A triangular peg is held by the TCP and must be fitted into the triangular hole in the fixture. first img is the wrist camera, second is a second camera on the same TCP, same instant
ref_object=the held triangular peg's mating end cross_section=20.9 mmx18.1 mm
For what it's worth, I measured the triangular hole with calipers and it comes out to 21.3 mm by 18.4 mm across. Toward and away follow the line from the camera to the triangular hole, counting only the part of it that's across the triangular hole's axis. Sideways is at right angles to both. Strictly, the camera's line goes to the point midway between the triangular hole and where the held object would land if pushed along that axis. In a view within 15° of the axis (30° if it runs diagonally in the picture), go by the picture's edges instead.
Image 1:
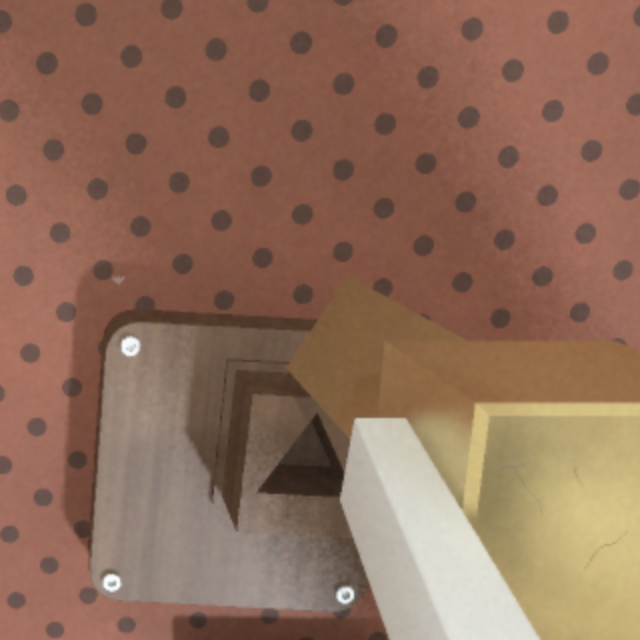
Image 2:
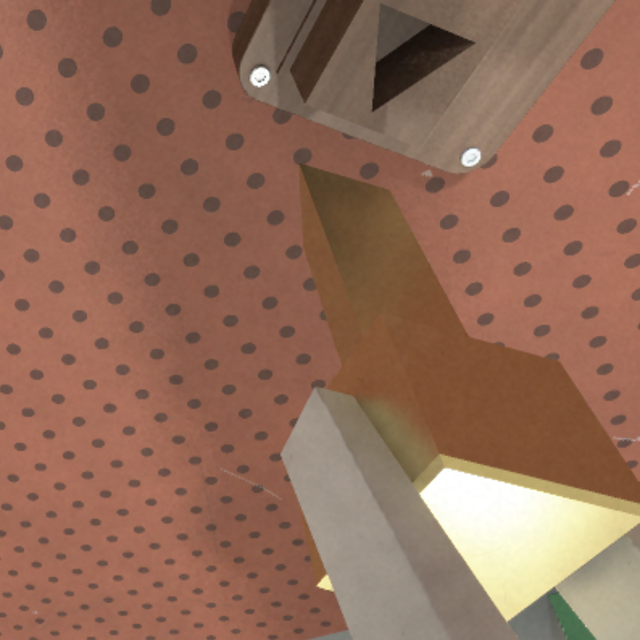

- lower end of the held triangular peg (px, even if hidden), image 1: (340, 336)
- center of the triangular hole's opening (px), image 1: (309, 468)
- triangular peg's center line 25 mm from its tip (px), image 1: (383, 369)
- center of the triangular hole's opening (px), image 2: (408, 54)
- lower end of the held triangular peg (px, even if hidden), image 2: (329, 199)
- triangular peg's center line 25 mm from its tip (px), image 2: (355, 263)
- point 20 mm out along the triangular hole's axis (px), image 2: (440, 94)
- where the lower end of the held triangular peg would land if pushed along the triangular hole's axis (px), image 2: (323, 184)
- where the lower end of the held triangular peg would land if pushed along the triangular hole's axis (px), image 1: (331, 329)

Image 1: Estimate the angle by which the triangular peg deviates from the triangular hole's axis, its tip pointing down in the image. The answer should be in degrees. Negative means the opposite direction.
0.0

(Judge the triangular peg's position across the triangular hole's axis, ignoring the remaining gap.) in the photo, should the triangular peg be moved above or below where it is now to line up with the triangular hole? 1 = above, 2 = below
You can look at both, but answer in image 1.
2

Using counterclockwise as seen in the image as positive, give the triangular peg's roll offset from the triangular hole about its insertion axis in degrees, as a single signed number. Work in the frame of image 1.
3.4

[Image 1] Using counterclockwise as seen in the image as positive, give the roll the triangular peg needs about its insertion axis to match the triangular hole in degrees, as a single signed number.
-3.4

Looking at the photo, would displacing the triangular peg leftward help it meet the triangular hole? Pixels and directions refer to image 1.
Yes

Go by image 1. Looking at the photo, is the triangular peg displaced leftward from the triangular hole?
No

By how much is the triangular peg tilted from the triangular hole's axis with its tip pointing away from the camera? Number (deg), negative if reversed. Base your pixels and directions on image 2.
0.0
